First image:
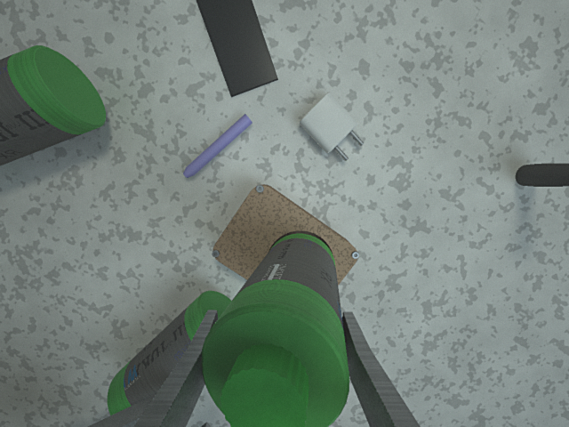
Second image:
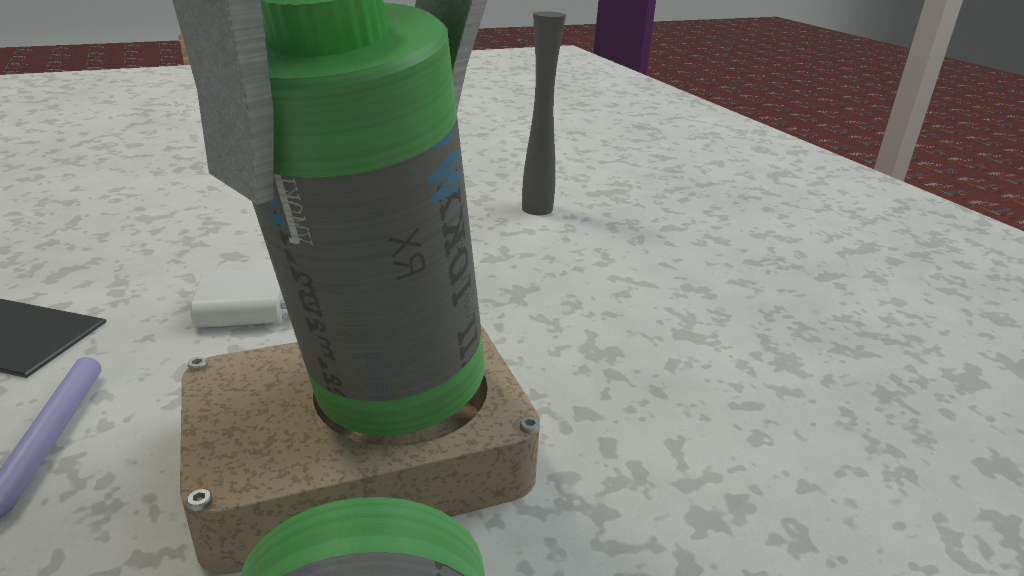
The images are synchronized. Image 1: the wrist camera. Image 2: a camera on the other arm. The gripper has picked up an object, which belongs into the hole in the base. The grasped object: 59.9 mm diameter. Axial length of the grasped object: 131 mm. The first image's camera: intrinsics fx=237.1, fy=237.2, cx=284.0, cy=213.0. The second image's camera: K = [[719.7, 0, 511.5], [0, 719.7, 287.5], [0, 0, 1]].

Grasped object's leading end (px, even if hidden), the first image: (300, 266)
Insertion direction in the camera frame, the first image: [-0.01, -0.15, 0.99]
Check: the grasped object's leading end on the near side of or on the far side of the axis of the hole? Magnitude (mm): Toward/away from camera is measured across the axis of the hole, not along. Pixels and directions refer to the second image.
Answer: 0.1 mm to the far side
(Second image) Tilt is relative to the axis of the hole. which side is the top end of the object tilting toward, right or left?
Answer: left
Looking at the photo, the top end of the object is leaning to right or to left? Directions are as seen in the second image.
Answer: left
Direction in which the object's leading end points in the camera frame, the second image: [0.06, 0.79, 0.61]
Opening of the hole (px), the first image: (300, 263)
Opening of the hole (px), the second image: (401, 387)
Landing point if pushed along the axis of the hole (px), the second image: (401, 387)
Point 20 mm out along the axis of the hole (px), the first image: (301, 272)
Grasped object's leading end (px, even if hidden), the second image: (401, 373)
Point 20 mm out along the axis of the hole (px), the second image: (399, 340)
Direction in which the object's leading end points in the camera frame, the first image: [0.16, -0.15, 0.98]
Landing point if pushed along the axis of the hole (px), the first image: (300, 263)
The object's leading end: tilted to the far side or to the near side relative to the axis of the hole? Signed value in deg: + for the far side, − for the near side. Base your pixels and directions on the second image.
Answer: 7
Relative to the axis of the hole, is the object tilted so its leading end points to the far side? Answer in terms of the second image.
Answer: Yes
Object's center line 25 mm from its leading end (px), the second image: (389, 319)
